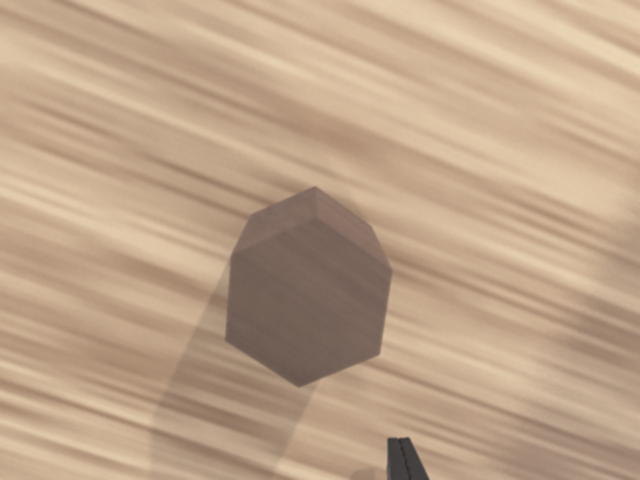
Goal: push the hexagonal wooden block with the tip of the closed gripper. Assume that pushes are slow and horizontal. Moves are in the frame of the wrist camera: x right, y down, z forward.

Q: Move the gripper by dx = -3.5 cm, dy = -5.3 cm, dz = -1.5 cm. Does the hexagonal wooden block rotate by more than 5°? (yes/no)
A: yes

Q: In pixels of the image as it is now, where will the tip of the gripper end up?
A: (276, 277)

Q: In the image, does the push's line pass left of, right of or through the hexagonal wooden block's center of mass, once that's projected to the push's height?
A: Left of it
